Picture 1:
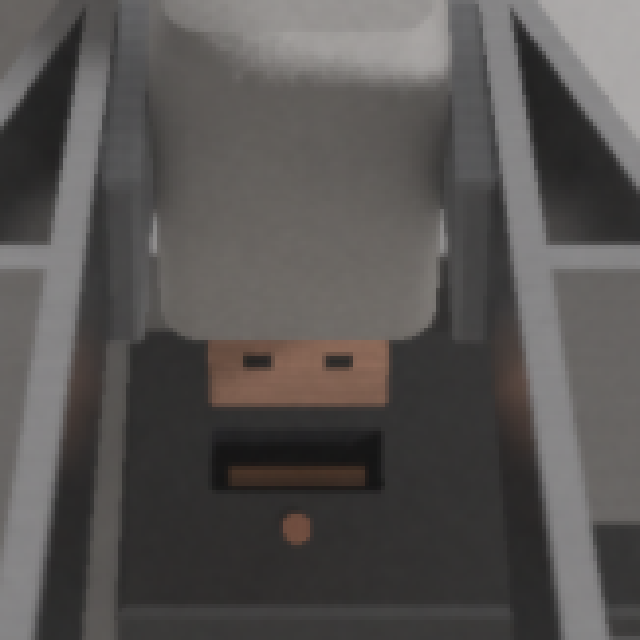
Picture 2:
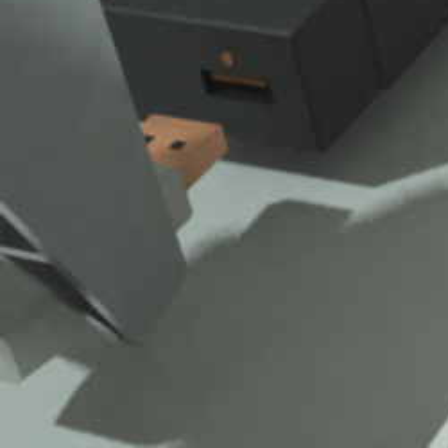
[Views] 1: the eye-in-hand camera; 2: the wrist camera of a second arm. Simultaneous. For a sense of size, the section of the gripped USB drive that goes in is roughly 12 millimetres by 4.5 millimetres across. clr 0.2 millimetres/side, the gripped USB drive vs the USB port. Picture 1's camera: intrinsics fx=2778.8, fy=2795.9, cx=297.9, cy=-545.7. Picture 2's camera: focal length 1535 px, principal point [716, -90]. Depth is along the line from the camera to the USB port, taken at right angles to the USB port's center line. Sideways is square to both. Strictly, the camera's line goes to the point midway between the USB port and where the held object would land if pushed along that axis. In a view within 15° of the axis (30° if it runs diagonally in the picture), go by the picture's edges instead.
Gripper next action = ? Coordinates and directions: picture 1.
It's lined up and straight, so guide it straight in.
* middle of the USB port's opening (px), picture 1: [296, 459]
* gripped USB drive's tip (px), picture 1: [298, 376]
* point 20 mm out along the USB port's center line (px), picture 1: [296, 305]
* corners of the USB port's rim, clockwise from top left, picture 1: [211, 428], [382, 428], [384, 491], [209, 491]
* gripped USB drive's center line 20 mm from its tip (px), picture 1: [298, 209]
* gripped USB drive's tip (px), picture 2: [191, 131]
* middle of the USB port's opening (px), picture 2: [237, 87]
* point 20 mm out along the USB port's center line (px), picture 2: [151, 169]
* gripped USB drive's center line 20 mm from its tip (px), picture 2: [98, 220]
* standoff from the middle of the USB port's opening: 11.0 mm
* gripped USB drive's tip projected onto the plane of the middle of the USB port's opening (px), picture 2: [236, 87]
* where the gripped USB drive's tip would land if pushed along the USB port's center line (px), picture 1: [298, 458]
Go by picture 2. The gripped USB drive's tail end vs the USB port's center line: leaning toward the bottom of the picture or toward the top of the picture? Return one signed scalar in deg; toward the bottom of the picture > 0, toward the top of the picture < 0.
0
